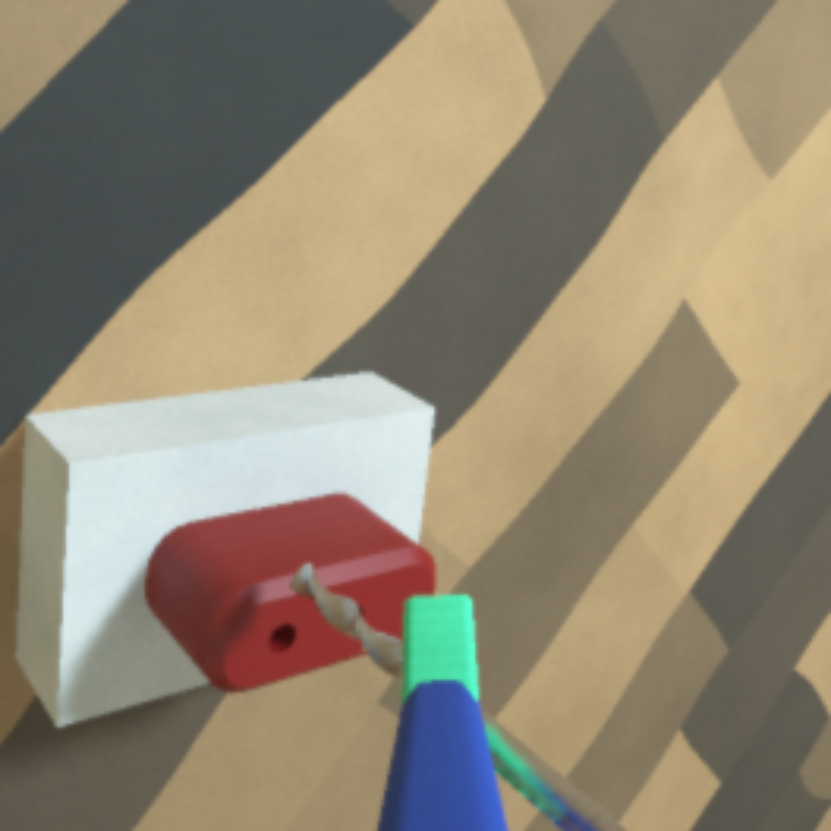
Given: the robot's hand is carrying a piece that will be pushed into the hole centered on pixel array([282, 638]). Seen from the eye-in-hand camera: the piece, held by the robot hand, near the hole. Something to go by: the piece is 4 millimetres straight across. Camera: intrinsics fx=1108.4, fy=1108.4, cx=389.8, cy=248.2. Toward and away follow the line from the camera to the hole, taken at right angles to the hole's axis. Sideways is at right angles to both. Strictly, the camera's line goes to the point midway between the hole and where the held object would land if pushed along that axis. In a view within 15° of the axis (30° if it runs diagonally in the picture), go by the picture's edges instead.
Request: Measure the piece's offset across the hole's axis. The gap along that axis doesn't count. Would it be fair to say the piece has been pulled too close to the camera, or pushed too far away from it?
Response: pulled
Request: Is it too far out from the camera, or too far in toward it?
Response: Too far in toward the camera, 9.9 mm.
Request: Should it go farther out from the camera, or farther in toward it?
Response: Farther out from the camera, 9.9 mm.
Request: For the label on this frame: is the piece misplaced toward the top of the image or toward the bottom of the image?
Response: Top
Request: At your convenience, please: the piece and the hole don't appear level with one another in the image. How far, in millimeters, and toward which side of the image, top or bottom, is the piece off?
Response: Toward the top, 7.5 mm
